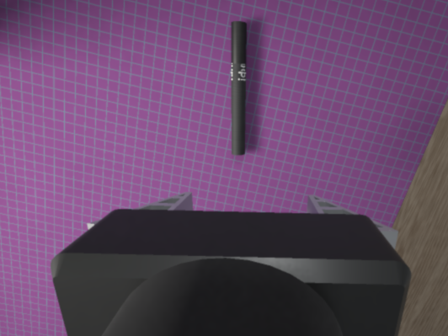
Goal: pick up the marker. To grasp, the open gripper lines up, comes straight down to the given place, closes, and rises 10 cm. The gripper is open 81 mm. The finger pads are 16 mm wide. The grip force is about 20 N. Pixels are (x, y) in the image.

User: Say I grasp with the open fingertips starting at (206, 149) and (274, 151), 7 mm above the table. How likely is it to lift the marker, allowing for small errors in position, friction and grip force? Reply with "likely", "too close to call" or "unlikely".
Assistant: likely
